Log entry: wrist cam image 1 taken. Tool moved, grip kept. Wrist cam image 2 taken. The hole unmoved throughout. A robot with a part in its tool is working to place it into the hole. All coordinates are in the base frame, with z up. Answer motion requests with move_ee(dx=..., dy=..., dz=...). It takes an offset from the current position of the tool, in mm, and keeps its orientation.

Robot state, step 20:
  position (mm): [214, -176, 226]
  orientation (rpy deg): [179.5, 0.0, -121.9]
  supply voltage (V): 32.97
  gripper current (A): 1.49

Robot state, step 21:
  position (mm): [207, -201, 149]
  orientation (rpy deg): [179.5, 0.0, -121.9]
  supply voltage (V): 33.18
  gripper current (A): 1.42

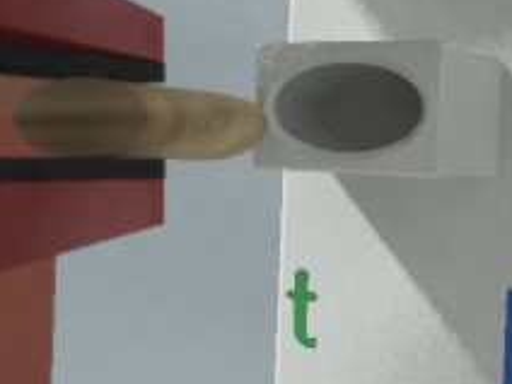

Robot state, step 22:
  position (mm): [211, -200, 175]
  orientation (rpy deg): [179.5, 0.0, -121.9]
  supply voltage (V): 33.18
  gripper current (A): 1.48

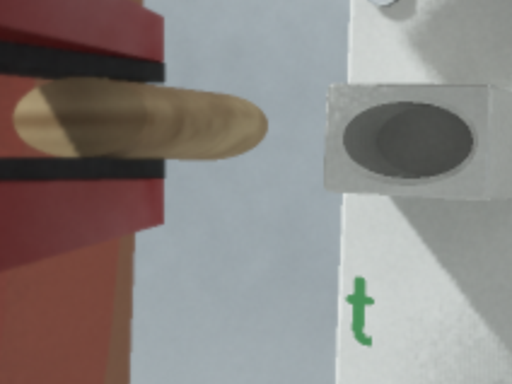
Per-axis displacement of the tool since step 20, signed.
[-3, -24, -51]
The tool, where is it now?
[211, -200, 175]
